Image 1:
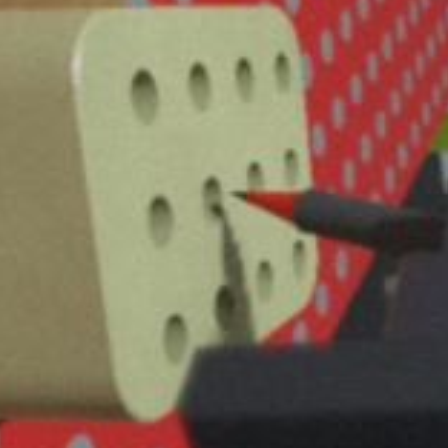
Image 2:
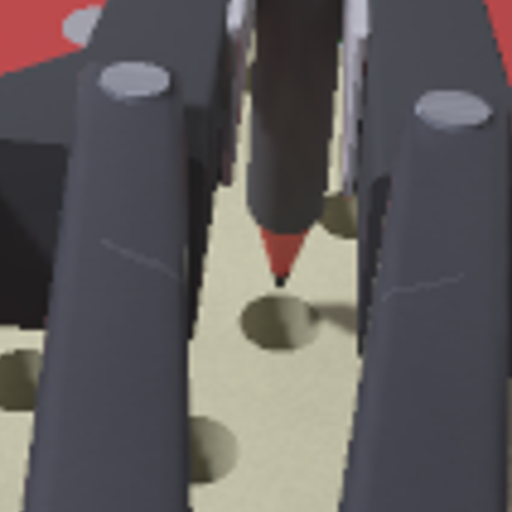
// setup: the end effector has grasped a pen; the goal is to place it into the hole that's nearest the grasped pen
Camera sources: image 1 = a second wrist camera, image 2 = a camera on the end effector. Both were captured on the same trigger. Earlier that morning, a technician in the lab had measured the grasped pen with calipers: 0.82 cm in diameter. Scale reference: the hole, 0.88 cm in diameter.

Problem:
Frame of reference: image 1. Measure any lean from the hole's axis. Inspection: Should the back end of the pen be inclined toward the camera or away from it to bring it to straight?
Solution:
The back end should be inclined 14° away from the camera.

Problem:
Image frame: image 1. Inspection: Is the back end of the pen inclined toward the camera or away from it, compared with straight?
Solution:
The back end is inclined 14° toward the camera.

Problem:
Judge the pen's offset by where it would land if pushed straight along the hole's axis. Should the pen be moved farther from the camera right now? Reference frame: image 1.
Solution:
No

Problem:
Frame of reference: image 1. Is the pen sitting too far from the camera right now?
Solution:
Yes
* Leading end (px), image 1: [231, 192]
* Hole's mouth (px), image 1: [212, 200]
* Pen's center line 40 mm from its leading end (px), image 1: [425, 238]
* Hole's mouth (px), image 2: [280, 322]
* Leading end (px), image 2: [279, 286]
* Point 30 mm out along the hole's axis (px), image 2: [285, 88]
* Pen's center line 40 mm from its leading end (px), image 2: [296, 54]
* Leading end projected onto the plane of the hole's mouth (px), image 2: [279, 307]
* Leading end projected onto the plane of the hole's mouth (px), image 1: [216, 192]
